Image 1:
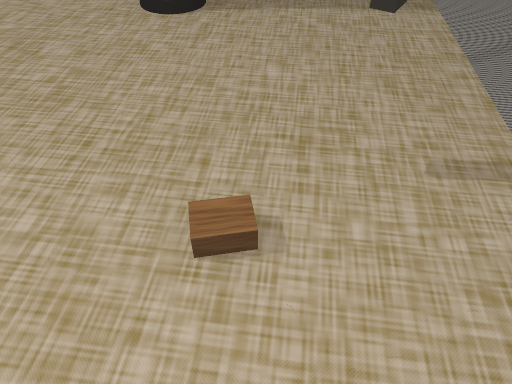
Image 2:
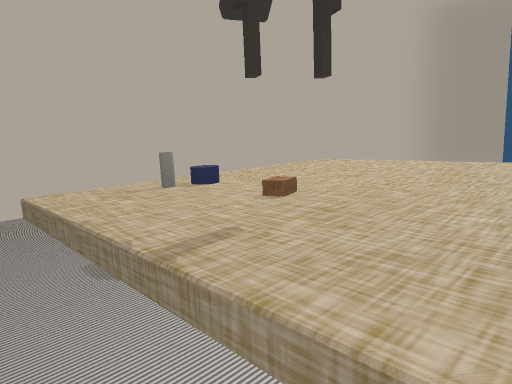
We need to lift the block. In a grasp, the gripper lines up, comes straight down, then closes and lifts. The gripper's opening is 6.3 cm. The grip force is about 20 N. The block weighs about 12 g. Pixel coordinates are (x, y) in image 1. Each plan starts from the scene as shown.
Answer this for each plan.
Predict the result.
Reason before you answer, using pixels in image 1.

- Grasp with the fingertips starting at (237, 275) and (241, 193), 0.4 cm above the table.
Way in: clear.
The fingers overlap it by 1.4 cm from their tips.
Width at the pads: 3.0 cm
Once gripped, the pads press on it about 5° from head-on.
Weight: about 12 g
Center of mass: (222, 225), 1.1 cm horizontally from the middle of where it's gripped
The pads can hold that.
Answer: It's held firmly, and lifts cleanly.

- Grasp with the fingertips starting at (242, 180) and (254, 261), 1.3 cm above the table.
Way in: clear.
The fingers overlap it by 0.5 cm from their tips.
Width at the pads: 2.8 cm
Once gripped, the pads press on it head-on.
Weight: about 12 g
Center of mass: (222, 225), 1.5 cm horizontally from the middle of where it's gripped
The pads can hold that.
Answer: It's held firmly, and lifts cleanly.

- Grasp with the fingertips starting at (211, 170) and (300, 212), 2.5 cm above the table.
Way in: clear.
Between the pads: nothing. They close 0.7 cm short of it.
Answer: The fingers miss it, and close on air.

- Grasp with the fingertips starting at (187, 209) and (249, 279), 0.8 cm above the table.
Way in: clear.
The fingers overlap it by 1.0 cm from their tips.
Width at the pads: 3.3 cm
Once gripped, the pads press on it about 10° from head-on.
Weight: about 12 g
Center of mass: (222, 225), 1.1 cm horizontally from the middle of where it's gripped
The pads can hold that.
Answer: It's held firmly, and lifts cleanly.

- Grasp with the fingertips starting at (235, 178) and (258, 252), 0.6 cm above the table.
Way in: clear.
The fingers overlap it by 1.3 cm from their tips.
Width at the pads: 2.9 cm
Once gripped, the pads press on it head-on.
Weight: about 12 g
Center of mass: (222, 225), 1.6 cm horizontally from the middle of where it's gripped
The pads can hold that.
Answer: It's held firmly, and lifts cleanly.
